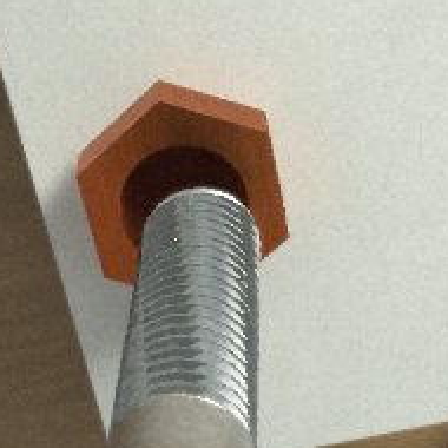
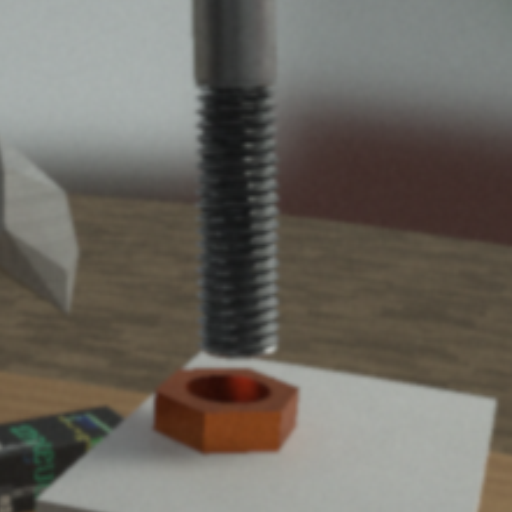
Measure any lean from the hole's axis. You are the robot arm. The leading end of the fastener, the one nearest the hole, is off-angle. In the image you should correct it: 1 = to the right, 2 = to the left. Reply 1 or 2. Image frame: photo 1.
2

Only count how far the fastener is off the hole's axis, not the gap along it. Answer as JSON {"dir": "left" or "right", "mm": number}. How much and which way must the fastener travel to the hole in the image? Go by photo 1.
{"dir": "left", "mm": 2.1}

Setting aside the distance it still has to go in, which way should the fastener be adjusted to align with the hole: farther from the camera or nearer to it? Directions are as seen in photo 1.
Nearer

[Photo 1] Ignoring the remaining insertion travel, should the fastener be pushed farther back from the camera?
No.

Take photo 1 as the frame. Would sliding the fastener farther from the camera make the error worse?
Yes

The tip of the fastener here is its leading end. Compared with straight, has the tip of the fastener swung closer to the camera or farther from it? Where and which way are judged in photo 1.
closer
